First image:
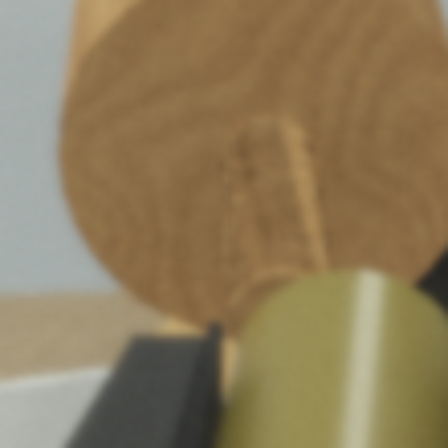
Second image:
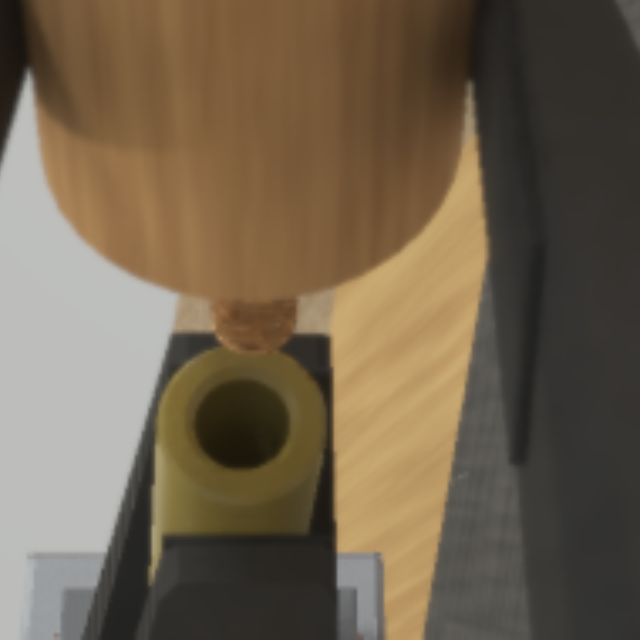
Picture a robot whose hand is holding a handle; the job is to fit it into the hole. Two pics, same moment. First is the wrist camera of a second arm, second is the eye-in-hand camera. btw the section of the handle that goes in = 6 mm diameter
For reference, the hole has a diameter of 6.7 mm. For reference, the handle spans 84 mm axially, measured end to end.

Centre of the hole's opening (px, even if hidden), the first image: (350, 373)
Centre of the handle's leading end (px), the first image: (282, 319)
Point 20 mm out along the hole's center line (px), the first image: (366, 219)
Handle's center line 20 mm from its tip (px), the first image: (269, 160)
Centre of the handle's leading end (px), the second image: (254, 319)
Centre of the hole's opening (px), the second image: (242, 419)
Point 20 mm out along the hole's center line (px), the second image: (259, 275)
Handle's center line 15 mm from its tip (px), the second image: (253, 180)
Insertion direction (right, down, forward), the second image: [-0.12, 0.66, 0.74]
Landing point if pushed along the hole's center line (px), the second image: (249, 366)
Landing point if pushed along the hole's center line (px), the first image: (272, 377)
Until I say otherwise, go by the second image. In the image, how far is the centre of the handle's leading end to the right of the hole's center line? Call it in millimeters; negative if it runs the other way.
0.0
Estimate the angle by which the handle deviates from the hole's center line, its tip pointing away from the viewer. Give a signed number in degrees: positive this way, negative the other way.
-6
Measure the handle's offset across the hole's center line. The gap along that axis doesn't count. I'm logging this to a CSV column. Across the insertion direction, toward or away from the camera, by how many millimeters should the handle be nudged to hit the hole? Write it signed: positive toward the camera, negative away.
4.0
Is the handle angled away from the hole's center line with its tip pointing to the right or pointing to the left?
Right
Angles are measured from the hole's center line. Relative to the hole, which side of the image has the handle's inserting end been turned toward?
Right
